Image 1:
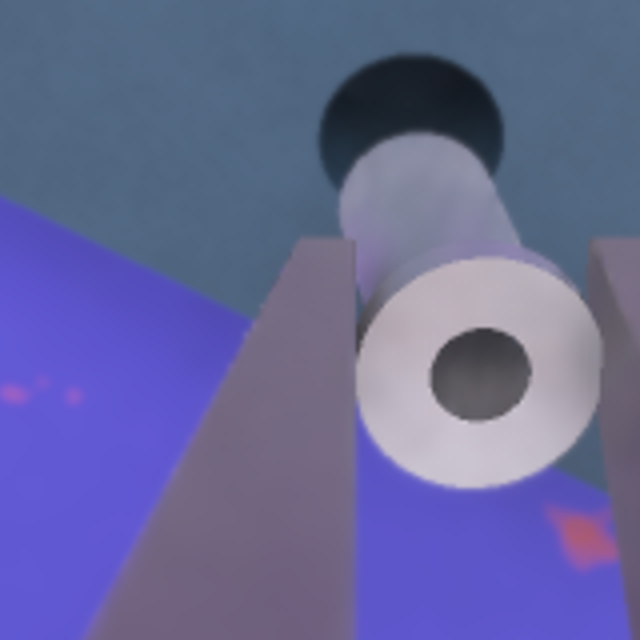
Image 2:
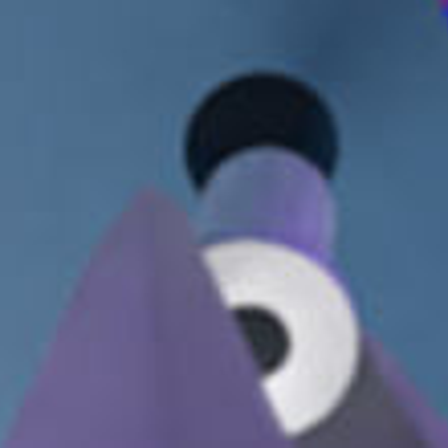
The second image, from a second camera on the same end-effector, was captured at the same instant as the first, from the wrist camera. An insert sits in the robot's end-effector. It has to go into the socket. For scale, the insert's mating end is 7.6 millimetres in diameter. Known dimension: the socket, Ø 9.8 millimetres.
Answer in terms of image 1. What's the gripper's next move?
Tilt the insert's rear end 5° left and 5° to the far side, pivoting on its leading end. Shift the insert 1.0 mm to the far side. Then slide it straight in.

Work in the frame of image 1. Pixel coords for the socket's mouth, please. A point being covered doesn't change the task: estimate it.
(411, 140)

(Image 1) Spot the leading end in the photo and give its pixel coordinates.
(417, 208)

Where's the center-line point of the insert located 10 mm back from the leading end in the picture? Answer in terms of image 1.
(446, 286)

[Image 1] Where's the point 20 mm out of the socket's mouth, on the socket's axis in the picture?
(433, 321)

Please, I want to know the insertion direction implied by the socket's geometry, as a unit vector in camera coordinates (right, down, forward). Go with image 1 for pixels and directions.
[-0.03, -0.46, 0.89]

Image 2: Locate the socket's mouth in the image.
(261, 148)

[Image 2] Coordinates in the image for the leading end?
(267, 212)

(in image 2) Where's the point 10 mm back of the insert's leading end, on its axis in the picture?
(259, 273)

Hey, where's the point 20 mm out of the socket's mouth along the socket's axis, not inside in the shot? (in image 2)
(288, 249)

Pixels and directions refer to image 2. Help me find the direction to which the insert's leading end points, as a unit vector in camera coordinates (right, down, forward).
[0.10, -0.36, 0.93]

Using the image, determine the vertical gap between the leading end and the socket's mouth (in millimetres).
10.3

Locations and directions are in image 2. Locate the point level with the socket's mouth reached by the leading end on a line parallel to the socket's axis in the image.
(255, 163)

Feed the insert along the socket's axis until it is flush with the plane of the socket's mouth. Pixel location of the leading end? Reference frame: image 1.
(406, 122)
